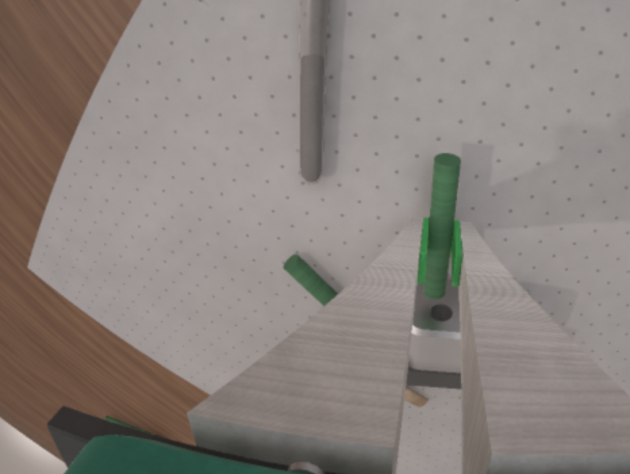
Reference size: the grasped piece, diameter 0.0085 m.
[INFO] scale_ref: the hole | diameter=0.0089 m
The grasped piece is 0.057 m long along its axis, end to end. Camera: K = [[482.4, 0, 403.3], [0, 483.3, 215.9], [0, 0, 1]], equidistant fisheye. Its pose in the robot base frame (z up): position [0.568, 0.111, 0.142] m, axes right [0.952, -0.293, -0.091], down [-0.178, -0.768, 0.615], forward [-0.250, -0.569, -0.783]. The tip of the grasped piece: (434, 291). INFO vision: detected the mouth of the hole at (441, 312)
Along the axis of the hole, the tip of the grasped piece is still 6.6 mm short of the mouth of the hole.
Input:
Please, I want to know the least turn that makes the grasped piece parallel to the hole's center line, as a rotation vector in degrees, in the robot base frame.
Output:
[3, -1, 0]
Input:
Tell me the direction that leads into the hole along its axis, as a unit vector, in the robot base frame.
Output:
[-0.32, -0.95, 0.00]
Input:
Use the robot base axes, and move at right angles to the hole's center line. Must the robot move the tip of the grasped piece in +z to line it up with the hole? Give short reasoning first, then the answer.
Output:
Move right ≈ 3.6 mm, along [0.94, -0.32, 0.05]
Move away from the camera ≈ -4.3 mm, along [0.05, -0.02, -1.00]
z: 3.6 × 0.05 + -4.3 × -1.0 = 4.5 mm
Answer: Yes
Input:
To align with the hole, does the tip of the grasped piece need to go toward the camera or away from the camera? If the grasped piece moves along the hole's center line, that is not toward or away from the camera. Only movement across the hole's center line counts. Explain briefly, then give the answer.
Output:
Leading end at (434, 291), hole at (441, 312)
Gap along the axis ≈ 6.6 mm
Pushed straight in, it lands at (433, 303)
Its miss has a component of 8.3 px away from the camera
Scale that way ≈ 1.93 px/mm
Offset = 8.3 / 1.93 = 4.3 mm
Answer: Toward
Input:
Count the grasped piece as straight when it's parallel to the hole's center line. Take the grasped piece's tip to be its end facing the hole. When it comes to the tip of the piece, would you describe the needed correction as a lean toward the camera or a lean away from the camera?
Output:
Away
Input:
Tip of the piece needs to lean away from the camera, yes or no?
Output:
Yes
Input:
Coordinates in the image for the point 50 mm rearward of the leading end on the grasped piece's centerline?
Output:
(445, 178)
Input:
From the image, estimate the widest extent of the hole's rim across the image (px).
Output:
23 px
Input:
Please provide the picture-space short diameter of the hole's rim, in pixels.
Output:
17 px
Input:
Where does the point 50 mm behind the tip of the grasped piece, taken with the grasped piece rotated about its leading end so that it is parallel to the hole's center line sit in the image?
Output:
(445, 183)
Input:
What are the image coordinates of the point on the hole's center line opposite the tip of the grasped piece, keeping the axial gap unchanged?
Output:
(442, 301)
